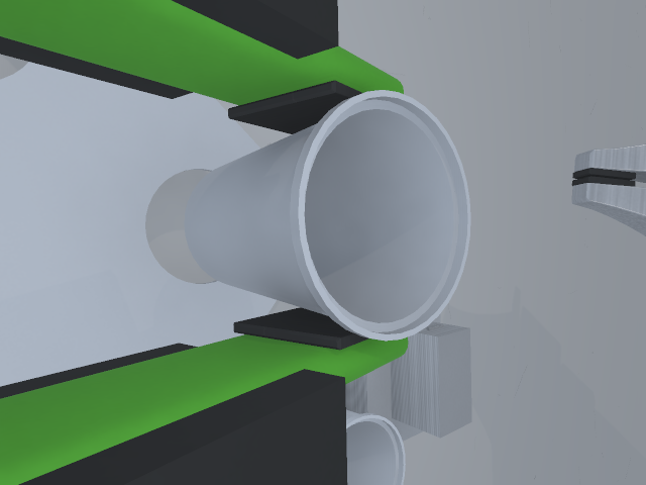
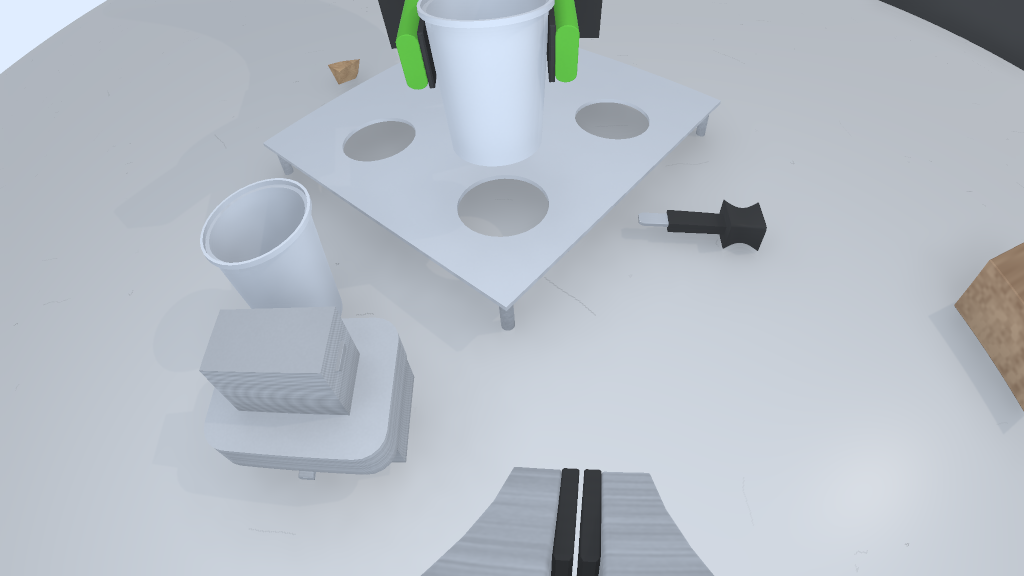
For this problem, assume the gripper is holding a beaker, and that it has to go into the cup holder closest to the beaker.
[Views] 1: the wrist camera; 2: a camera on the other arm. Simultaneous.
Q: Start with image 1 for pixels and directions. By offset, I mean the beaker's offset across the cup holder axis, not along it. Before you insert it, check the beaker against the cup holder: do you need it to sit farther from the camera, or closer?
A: Farther

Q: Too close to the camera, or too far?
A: Too close.

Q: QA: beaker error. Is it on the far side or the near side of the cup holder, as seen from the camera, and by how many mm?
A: Near side, 2.2 mm
